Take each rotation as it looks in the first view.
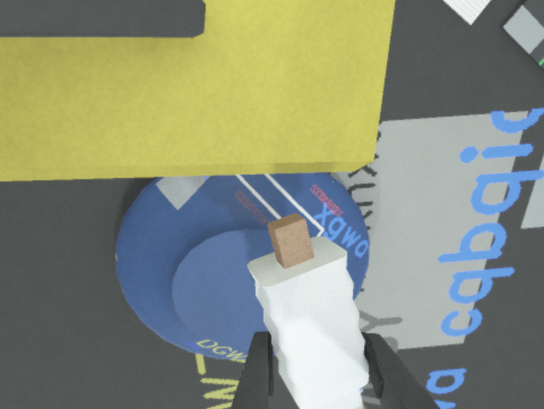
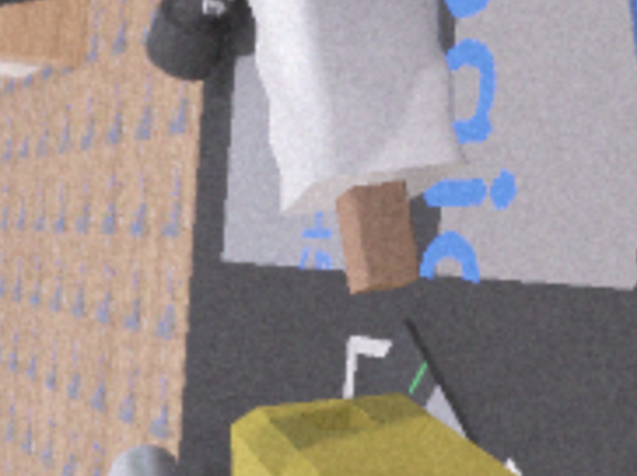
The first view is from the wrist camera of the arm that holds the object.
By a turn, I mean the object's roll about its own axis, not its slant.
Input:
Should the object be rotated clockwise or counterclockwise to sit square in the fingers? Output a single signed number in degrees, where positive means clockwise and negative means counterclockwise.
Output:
19
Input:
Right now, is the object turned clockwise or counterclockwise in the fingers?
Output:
Counterclockwise
